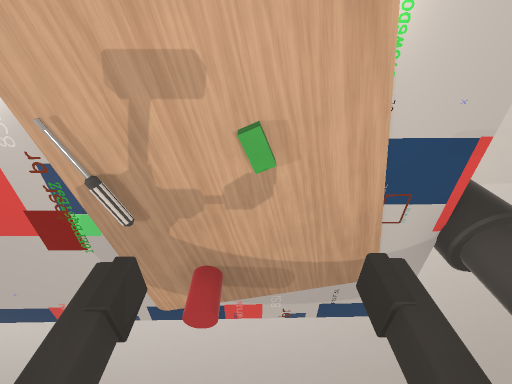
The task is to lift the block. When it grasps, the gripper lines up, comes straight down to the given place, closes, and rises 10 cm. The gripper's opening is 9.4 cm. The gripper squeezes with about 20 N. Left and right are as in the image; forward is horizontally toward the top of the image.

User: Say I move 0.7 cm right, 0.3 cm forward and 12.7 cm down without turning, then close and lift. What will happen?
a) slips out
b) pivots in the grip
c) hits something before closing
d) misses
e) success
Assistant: e

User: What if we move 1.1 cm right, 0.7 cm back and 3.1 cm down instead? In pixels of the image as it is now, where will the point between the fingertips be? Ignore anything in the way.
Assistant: (272, 235)

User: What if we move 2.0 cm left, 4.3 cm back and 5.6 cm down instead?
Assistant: (225, 249)

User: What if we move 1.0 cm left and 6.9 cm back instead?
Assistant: (235, 351)

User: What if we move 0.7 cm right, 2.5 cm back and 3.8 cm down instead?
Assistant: (263, 248)
